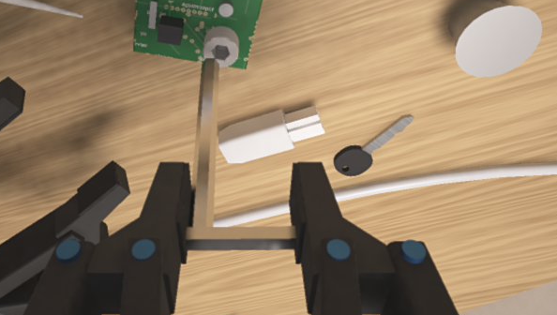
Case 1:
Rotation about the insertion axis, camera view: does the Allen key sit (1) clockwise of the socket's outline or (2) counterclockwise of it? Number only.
2
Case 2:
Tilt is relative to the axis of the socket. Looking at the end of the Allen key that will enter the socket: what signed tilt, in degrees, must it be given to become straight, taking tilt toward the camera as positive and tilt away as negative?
-7.4°
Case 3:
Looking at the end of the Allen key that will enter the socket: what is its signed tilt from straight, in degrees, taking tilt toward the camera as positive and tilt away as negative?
7.4°
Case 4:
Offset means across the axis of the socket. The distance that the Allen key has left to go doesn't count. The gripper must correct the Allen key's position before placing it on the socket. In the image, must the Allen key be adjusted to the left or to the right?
To the right
